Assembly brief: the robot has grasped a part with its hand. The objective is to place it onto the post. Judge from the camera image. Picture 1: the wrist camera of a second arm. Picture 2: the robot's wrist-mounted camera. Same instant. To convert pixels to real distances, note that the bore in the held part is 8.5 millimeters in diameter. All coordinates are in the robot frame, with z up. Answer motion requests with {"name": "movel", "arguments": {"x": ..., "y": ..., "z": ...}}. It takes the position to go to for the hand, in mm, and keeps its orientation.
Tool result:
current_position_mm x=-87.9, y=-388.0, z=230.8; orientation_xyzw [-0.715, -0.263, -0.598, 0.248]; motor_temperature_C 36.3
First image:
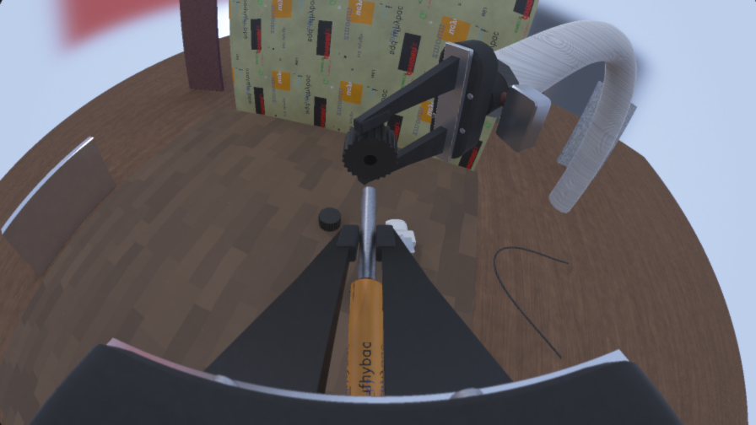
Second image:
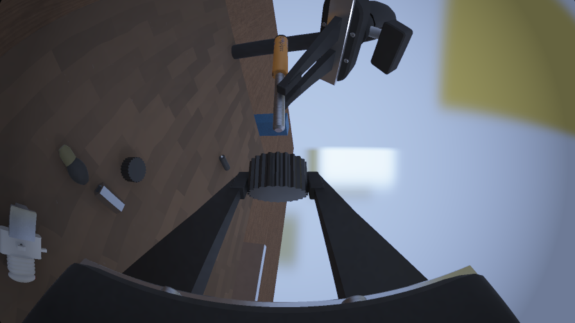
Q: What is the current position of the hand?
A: x=-87.9, y=-388.0, z=230.8
